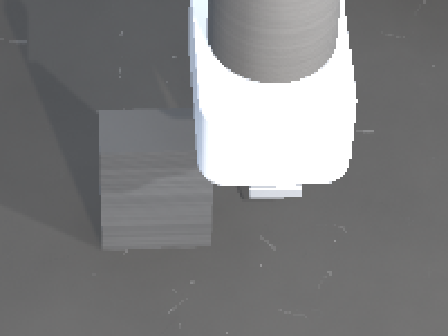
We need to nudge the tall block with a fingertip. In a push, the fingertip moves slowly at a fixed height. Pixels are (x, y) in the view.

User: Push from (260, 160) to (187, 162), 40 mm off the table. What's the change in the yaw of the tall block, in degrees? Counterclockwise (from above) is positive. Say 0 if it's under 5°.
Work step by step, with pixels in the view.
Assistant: In the view, it goes mostly left.
The center of mass is at (155, 179). Projected to the push's height, it's at (155, 165).
The push's line passes through the center of mass.
Pushing left, through the center of mass, slides it with almost no turn.
Answer: 0
